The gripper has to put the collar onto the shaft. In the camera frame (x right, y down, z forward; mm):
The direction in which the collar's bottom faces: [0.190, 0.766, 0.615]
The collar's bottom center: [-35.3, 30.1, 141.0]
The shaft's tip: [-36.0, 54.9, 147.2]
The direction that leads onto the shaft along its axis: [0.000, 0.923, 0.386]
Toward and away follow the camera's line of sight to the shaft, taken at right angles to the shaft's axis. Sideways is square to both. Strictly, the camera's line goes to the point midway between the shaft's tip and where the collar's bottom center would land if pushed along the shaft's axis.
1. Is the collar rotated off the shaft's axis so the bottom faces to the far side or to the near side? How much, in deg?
12 deg to the far side
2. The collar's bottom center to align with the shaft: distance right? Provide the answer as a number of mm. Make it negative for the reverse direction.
-1.8
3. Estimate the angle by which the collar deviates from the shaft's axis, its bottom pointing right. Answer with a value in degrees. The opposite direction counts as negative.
15
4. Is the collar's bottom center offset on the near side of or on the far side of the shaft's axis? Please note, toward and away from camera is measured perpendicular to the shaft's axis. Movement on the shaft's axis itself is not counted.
Far side
